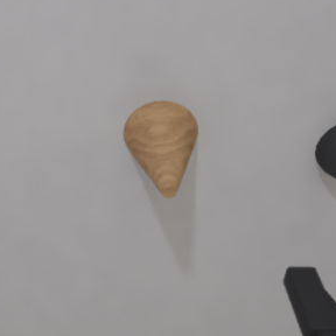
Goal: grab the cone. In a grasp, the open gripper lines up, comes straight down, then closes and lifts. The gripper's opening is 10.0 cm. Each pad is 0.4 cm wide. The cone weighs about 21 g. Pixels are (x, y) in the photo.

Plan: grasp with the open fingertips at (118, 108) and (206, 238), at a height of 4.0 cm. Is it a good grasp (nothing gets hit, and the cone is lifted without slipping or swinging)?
Yes
